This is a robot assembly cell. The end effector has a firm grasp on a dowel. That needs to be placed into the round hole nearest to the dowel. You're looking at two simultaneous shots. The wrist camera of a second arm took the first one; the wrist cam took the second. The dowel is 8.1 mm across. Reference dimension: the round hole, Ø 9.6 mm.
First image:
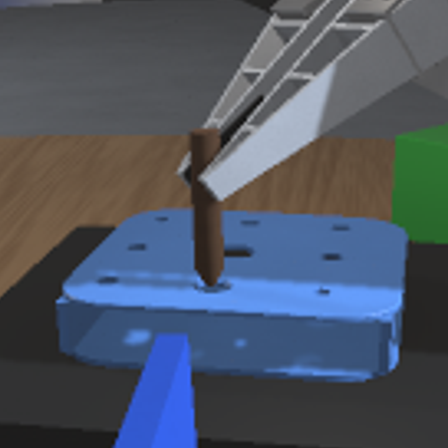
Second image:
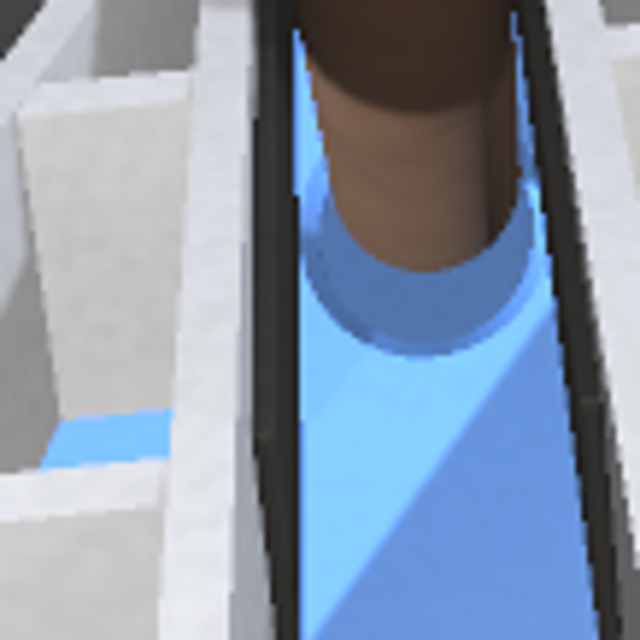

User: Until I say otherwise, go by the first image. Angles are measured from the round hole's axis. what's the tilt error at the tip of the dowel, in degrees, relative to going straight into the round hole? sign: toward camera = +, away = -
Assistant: +3°

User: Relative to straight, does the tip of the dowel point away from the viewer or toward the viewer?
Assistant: toward

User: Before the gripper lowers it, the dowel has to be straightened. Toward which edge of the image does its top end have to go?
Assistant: Right

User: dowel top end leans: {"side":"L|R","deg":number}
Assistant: {"side":"L","deg":2}

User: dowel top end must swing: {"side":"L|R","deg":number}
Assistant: {"side":"R","deg":2}
